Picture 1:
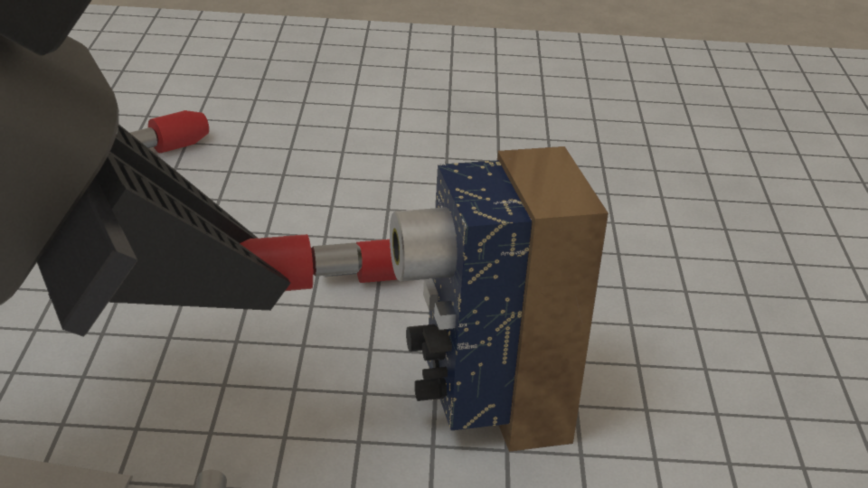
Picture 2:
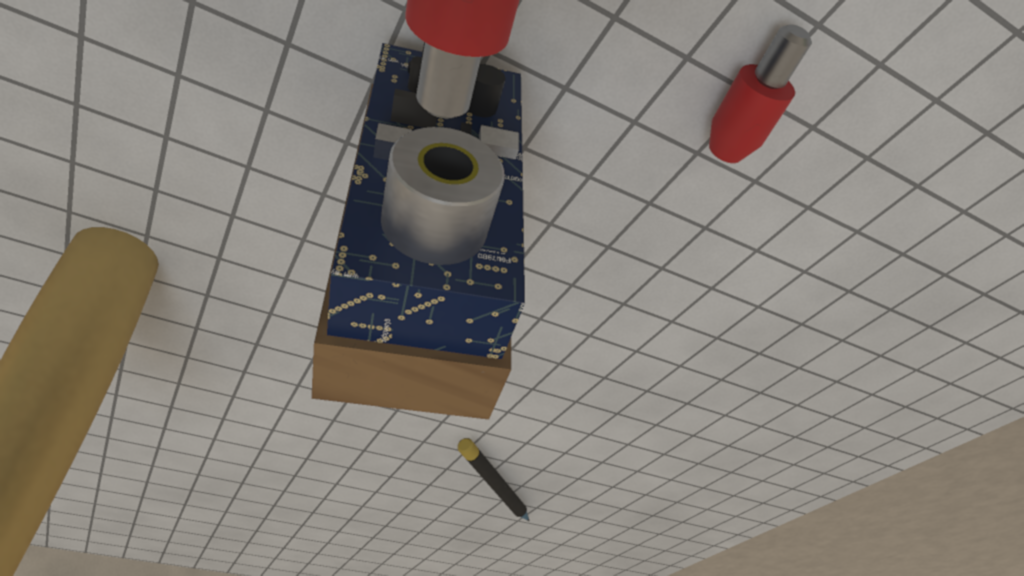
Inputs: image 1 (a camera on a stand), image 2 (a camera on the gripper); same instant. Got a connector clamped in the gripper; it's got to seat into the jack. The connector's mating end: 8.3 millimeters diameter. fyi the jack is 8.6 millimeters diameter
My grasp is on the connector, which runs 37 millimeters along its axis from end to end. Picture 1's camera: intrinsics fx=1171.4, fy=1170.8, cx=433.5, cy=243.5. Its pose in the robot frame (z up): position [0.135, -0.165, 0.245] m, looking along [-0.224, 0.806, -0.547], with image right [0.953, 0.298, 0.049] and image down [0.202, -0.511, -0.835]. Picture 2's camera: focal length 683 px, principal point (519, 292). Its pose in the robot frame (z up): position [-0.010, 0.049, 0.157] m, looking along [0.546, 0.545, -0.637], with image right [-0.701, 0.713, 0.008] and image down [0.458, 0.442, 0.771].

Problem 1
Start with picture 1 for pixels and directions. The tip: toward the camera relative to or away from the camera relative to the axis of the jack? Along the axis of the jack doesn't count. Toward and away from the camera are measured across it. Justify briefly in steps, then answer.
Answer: Picture 1: tip at (360, 257), jack at (396, 246)
Picture 2: tip at (441, 106), jack at (448, 163)
Let g be the gap along the axis, d the offset away from picture 1's camera, and s the offset downward in picture 1
s ≈ 2.1 mm
In picture 1 it looks 10.0 mm out along the axis: 0.98 g + 0.18 d = 10.0
In picture 2 it looks -3.0 mm across the axis (right is positive): 0.78 d - 0.63 s = -3.0
Solving: g = 10.6 mm, d = -2.2 mm
Answer: Toward
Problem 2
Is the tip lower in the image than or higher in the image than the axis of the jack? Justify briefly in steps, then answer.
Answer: Tip at (360, 257), jack at (396, 246)
Gap along the axis ≈ 10.6 mm
Pushed straight in, it lands at (398, 254)
Its miss has a component of 7.6 px down in the image
Scale that way ≈ 3.6 px/mm
Offset = 7.6 / 3.6 = 2.1 mm
Answer: Lower
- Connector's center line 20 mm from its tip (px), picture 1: (287, 263)
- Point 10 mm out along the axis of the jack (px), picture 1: (360, 249)
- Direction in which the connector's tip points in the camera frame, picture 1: [0.97, -0.08, 0.21]
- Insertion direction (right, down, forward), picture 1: [0.97, -0.08, 0.21]
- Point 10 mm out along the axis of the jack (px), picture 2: (459, 115)
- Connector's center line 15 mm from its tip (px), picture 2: (459, 19)
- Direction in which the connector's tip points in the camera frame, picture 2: [-0.25, 0.62, 0.75]
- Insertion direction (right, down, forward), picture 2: [-0.25, 0.62, 0.75]
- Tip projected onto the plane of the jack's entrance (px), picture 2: (431, 157)
